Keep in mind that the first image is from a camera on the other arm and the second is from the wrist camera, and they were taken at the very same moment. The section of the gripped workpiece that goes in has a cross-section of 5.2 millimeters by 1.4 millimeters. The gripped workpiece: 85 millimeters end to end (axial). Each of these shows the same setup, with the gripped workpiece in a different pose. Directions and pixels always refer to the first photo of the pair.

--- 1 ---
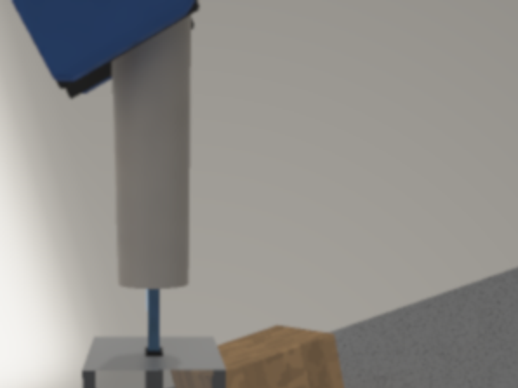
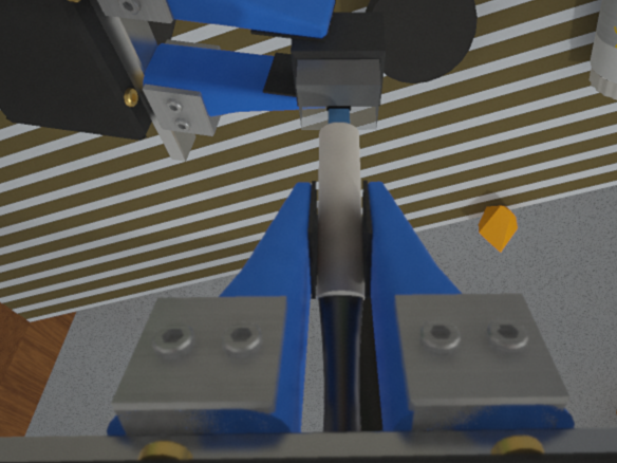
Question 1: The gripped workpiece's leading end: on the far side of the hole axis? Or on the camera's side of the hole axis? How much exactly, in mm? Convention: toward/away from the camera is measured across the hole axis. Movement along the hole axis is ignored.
0.0 mm

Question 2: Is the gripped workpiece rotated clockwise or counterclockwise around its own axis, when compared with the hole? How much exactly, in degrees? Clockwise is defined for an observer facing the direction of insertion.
0.0°

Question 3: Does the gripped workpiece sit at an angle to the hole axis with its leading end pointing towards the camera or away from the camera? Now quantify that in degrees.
0.0°

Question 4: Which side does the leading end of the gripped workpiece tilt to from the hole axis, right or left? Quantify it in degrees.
0.0°

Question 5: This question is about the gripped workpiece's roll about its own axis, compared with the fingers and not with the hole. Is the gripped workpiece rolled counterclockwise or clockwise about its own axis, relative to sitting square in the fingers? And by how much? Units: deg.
0.0°

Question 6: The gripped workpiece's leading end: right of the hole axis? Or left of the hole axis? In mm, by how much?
0.0 mm
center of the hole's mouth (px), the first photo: (153, 351)
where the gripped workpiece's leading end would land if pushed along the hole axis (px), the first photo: (153, 351)

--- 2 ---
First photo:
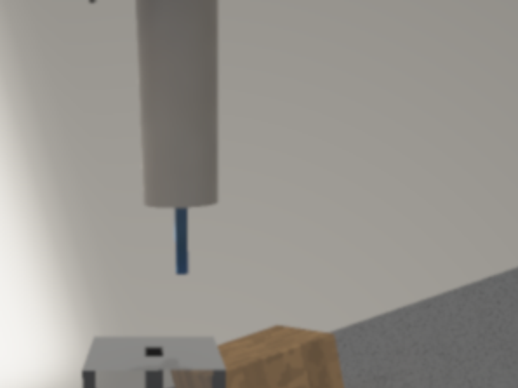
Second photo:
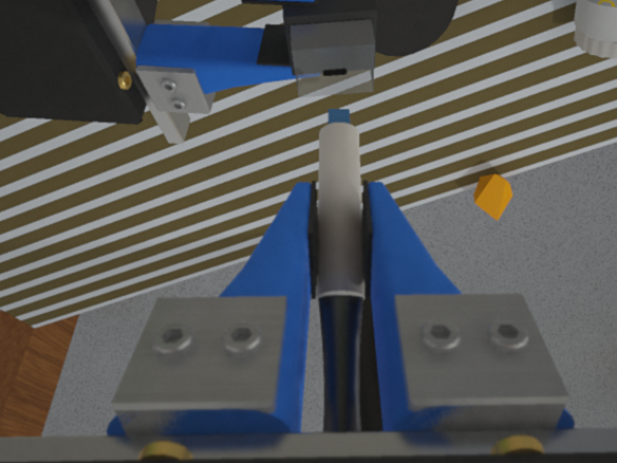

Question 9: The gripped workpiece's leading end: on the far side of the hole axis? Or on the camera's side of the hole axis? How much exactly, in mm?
0.2 mm to the far side

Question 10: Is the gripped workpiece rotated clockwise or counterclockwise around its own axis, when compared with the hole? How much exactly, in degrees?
1.6° clockwise

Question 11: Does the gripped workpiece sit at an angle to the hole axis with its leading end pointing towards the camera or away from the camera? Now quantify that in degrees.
4.3° away

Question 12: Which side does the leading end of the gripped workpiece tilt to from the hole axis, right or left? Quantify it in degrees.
1.6° right

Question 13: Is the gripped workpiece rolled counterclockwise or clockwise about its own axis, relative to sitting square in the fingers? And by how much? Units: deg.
0.0°

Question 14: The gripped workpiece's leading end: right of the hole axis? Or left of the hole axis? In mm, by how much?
3.3 mm right
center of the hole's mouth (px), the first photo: (153, 351)
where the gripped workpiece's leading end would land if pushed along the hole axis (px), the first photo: (181, 351)

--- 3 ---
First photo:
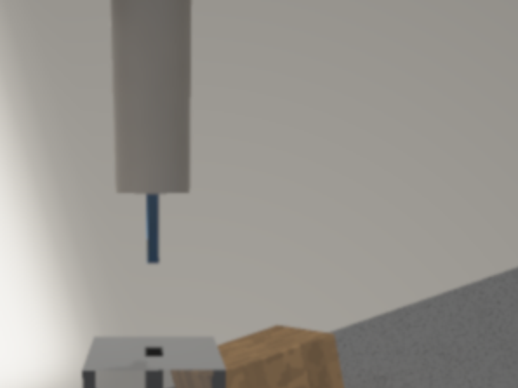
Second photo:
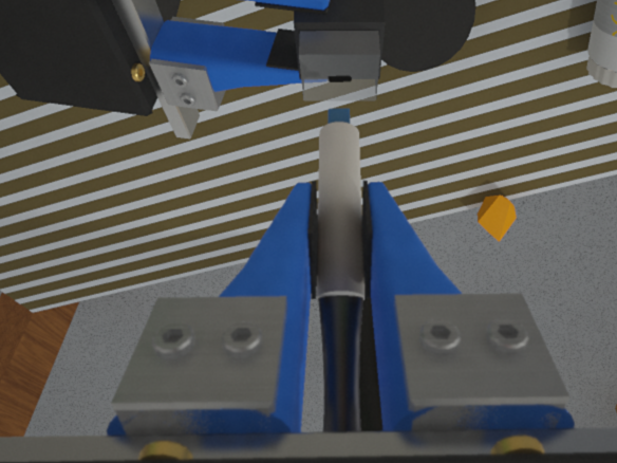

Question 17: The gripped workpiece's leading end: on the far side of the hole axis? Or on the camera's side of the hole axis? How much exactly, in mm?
0.3 mm to the camera's side

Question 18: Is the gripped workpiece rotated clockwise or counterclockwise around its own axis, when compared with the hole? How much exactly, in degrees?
0.0°

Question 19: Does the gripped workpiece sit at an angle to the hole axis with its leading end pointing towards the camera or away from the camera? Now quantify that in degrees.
0.0°

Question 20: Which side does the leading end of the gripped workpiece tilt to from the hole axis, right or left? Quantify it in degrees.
0.0°

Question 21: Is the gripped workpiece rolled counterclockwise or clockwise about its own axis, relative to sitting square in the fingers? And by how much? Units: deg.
0.0°

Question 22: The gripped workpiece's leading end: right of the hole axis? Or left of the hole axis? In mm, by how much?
0.0 mm
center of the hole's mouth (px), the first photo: (153, 351)
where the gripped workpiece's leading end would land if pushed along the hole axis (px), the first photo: (153, 352)

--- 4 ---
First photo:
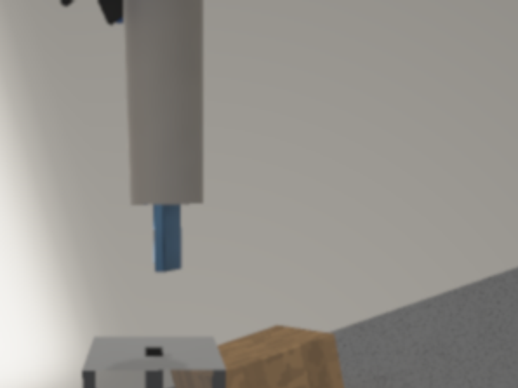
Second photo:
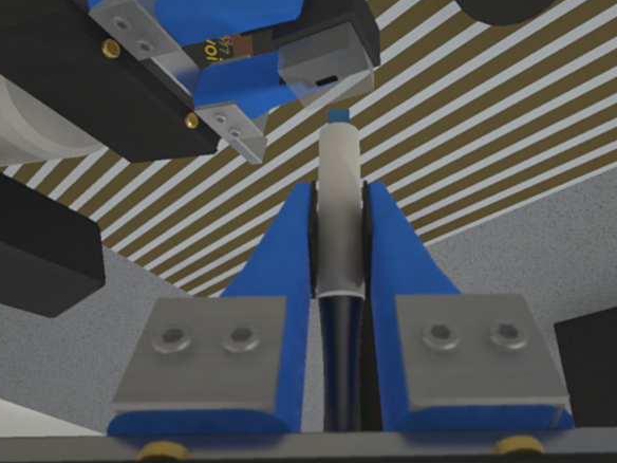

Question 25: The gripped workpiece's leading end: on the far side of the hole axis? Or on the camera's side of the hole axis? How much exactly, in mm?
2.7 mm to the far side

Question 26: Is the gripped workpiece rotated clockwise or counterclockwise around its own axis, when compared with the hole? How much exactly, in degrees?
24.7° clockwise

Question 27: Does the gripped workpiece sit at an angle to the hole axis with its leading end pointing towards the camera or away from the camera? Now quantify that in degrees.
1.8° towards

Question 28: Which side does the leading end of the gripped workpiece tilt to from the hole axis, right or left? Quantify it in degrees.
1.0° right

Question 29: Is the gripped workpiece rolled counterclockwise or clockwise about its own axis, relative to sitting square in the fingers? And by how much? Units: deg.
0.2° clockwise

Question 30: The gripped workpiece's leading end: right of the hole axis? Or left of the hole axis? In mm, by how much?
1.7 mm right
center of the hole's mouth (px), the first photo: (153, 351)
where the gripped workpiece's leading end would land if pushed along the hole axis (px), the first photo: (168, 347)

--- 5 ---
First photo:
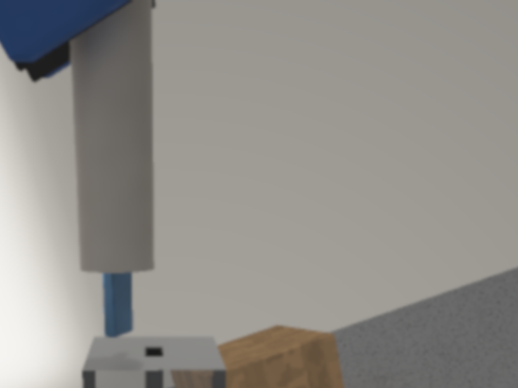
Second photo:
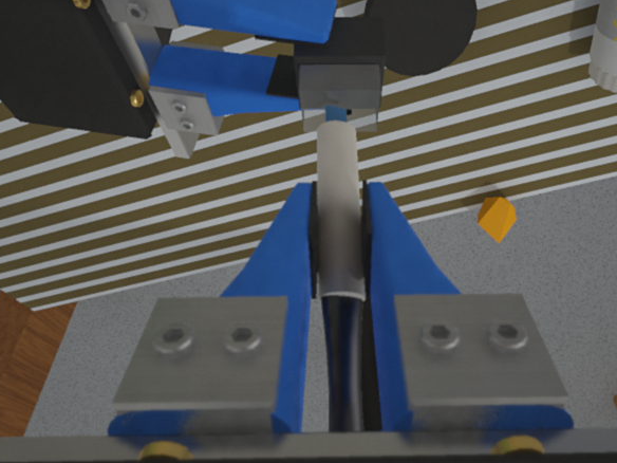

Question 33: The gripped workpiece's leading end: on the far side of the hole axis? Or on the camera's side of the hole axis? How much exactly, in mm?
1.0 mm to the camera's side

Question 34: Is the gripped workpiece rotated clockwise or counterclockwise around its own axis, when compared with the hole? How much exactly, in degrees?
22.7° clockwise

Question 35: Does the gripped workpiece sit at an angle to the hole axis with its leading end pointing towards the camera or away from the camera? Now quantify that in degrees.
1.2° towards

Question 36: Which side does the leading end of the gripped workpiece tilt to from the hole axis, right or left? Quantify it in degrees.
0.0°

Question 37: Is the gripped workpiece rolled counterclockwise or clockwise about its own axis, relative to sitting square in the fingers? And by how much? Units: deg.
22.7° clockwise

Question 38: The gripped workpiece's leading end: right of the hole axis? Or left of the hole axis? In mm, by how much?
4.0 mm left
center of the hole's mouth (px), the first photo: (153, 351)
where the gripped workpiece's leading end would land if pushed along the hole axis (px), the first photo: (119, 353)
